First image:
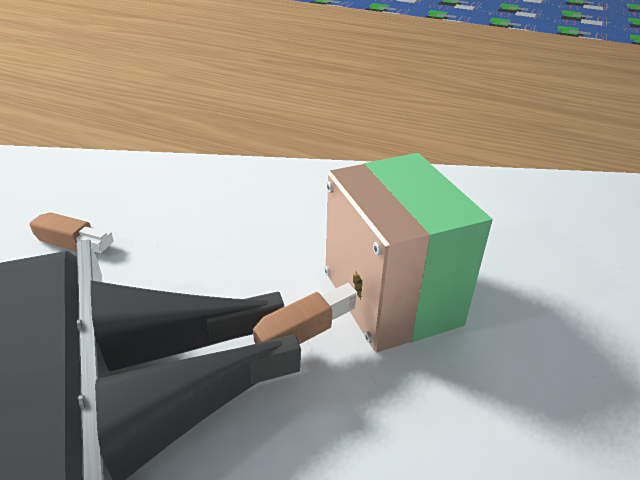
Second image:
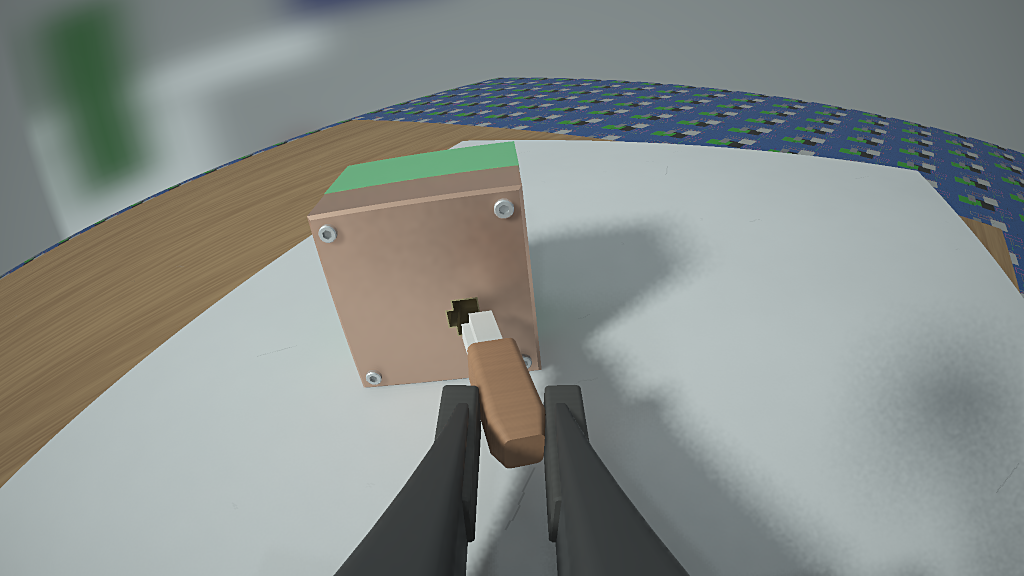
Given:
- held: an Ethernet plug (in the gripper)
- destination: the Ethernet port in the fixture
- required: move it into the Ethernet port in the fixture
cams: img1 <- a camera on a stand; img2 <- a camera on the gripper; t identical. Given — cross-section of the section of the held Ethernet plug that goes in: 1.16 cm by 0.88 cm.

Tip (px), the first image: (352, 295)
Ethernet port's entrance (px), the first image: (358, 285)
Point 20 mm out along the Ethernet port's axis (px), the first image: (317, 296)
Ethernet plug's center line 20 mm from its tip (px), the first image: (314, 314)
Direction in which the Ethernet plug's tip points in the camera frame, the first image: [0.83, -0.36, 0.41]
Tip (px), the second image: (480, 328)
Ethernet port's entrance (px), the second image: (467, 317)
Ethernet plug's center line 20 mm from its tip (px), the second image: (495, 372)
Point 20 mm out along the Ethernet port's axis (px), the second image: (465, 358)
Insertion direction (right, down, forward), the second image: [-0.04, -0.51, 0.86]
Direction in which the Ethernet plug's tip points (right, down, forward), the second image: [-0.25, -0.52, 0.82]
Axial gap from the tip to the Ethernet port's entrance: 0.49 cm
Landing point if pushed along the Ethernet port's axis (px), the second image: (480, 318)
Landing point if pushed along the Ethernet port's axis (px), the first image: (361, 292)
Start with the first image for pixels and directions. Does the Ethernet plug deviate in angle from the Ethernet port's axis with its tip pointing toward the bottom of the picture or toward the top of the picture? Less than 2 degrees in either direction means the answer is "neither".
Up
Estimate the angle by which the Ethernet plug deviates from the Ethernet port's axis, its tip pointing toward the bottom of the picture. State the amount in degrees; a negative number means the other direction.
-10
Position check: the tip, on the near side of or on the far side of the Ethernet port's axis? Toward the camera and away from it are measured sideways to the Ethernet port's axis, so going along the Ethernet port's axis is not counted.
Near side
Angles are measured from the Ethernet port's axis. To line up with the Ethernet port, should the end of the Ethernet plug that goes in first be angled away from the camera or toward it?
toward
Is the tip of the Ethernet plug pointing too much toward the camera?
No
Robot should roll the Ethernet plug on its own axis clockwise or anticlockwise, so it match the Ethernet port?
anticlockwise
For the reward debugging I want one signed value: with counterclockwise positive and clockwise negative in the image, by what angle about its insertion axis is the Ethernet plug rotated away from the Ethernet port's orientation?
-6°
